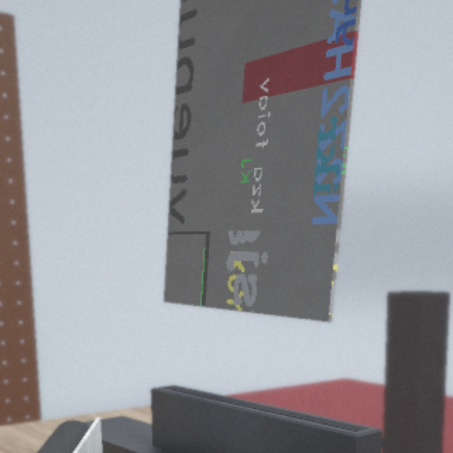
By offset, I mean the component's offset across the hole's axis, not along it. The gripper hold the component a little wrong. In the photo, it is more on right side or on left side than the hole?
Left side

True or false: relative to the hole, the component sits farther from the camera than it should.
True

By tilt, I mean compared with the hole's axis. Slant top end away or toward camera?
toward

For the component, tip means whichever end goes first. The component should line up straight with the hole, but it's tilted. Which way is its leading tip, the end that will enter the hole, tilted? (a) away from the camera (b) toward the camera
b

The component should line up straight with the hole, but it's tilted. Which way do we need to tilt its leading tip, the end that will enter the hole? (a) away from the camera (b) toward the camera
a

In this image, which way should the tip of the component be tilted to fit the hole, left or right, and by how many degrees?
Right, 4.7 degrees

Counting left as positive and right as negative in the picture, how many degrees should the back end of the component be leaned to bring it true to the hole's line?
4.7°

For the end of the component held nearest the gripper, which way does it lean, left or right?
right
